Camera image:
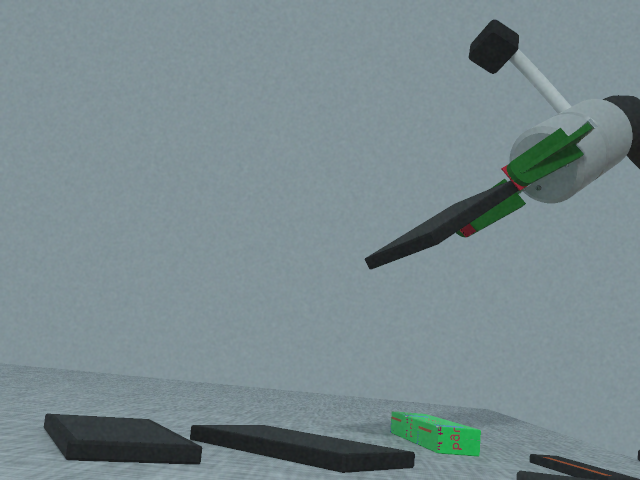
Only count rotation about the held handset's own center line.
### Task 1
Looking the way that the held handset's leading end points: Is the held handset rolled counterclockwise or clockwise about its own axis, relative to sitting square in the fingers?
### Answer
Counterclockwise
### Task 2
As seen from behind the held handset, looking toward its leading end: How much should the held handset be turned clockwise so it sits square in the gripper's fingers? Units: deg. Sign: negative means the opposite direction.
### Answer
17.0
